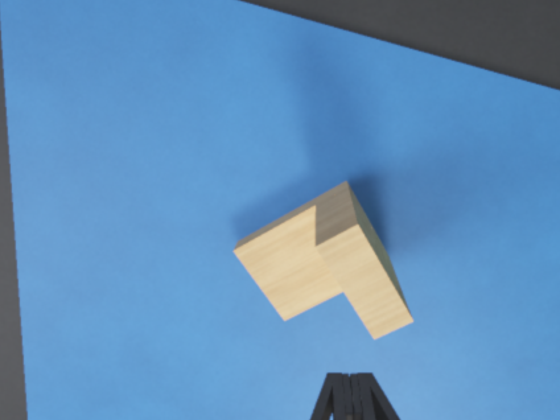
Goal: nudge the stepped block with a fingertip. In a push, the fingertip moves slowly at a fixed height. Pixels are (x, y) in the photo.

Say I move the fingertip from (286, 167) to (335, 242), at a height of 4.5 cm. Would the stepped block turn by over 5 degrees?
Yes
